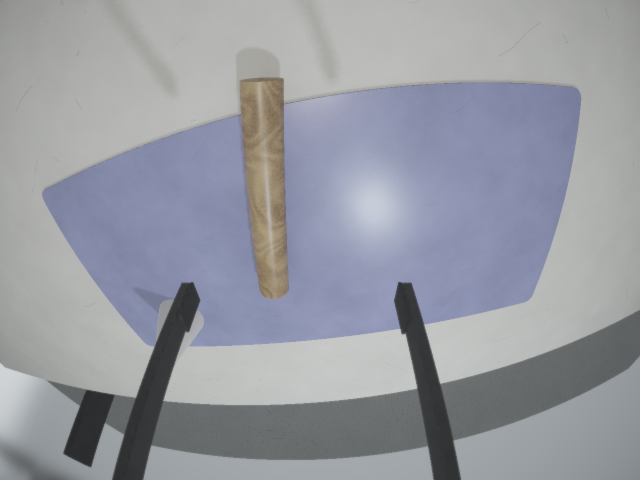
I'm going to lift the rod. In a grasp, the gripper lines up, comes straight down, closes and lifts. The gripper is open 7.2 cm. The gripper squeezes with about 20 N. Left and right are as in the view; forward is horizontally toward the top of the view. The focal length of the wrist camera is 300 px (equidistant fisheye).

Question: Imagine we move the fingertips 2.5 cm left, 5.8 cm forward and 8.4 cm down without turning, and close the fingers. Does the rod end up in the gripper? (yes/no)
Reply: yes

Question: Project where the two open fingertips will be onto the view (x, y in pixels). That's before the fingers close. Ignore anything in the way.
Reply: (188, 94) and (324, 83)

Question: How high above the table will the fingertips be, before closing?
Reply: 0.6 cm

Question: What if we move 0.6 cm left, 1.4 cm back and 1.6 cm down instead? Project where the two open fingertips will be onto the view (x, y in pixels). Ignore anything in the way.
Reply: (202, 287) and (368, 288)
